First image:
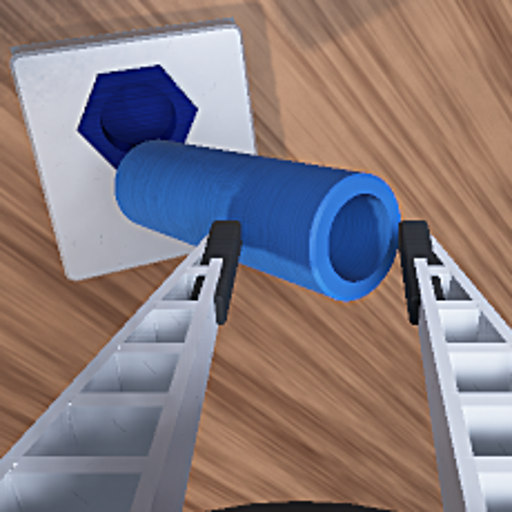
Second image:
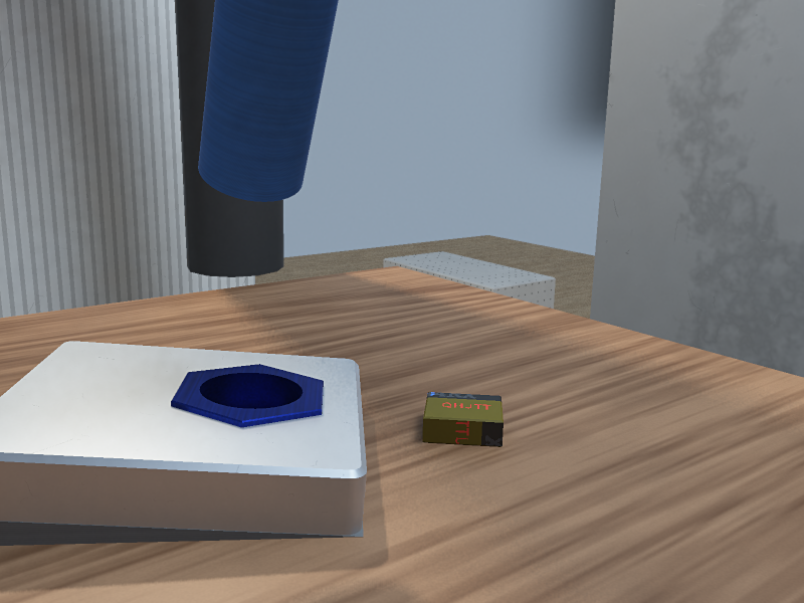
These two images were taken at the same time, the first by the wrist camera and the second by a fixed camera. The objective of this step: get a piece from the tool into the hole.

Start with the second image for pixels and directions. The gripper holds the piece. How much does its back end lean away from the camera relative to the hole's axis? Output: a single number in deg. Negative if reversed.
-25
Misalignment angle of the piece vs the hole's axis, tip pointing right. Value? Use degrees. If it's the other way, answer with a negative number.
-5
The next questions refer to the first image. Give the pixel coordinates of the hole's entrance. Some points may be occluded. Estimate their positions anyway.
(139, 120)
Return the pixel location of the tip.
(156, 183)
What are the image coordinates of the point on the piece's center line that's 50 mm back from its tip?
(231, 203)
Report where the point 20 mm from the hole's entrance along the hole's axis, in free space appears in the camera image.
(142, 132)
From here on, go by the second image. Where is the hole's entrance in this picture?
(251, 389)
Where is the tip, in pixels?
(251, 173)
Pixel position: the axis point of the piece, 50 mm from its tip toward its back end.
(273, 21)
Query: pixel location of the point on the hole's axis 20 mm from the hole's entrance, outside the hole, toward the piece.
(254, 334)
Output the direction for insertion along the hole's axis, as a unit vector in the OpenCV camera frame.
[-0.09, 0.97, 0.23]
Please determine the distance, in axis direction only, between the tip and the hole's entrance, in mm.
74 mm
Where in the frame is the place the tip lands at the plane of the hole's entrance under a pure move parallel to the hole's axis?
(241, 388)
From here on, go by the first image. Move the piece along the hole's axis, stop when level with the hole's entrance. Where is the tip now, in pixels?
(140, 127)
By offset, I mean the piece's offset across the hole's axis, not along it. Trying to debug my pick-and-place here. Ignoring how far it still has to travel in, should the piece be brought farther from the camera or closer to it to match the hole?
Closer
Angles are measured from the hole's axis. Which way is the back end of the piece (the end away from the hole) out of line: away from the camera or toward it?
Toward it
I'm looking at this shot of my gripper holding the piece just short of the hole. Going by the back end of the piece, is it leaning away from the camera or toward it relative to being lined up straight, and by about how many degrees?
Toward the camera, 6°
